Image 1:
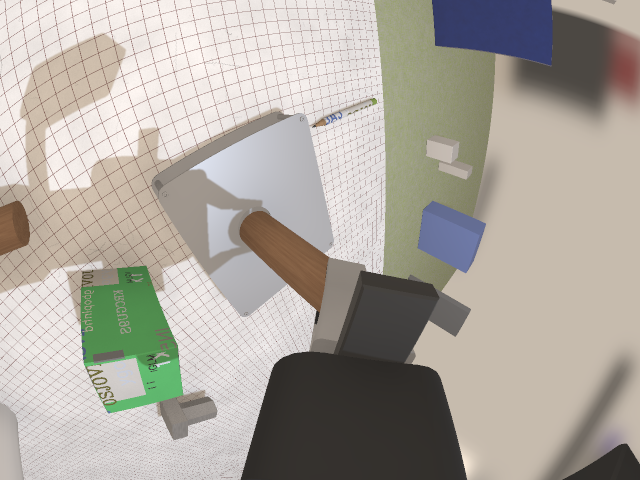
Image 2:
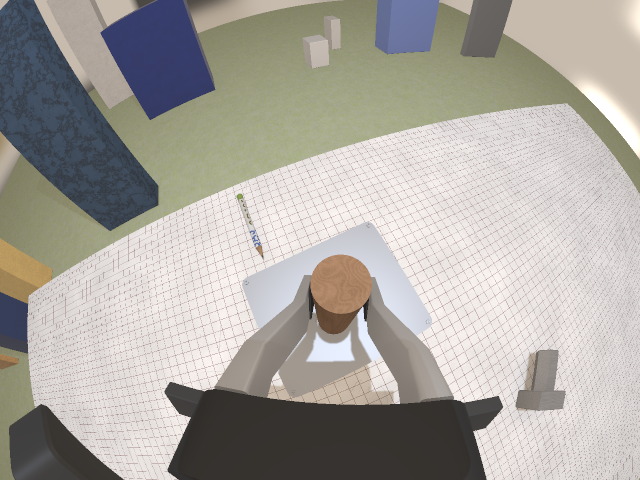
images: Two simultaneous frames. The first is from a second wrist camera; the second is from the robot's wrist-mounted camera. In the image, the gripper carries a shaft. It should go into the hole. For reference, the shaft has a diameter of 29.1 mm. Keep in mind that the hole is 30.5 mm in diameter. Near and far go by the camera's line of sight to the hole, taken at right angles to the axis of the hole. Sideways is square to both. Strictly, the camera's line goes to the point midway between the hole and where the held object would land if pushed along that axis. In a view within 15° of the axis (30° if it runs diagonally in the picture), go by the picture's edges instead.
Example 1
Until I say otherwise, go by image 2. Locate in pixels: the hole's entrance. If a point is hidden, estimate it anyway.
[332, 318]

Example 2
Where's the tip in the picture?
[333, 318]

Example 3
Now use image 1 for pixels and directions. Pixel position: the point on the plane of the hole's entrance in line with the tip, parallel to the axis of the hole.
[254, 227]

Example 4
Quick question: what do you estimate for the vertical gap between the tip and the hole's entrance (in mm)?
2.4

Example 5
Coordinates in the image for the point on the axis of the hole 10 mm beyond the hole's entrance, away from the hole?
[261, 229]

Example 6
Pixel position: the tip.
[256, 228]

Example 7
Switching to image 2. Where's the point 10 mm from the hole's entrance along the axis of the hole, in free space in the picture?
[331, 316]

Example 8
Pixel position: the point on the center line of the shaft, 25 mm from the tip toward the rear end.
[334, 314]

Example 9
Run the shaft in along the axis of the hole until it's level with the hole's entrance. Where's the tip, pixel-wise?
[334, 318]

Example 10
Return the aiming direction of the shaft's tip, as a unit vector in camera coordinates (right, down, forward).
[0.02, 0.43, 0.90]

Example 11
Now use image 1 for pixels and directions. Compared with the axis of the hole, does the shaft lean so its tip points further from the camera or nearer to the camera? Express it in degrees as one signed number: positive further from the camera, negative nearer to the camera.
-1

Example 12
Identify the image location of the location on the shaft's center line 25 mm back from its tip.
[273, 242]

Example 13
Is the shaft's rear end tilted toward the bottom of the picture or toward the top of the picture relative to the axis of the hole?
Down

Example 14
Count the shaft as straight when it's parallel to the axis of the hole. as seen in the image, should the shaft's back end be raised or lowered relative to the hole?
it should be raised.

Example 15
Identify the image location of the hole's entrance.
[255, 224]

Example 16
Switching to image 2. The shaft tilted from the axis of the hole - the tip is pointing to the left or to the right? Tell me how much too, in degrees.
2° left
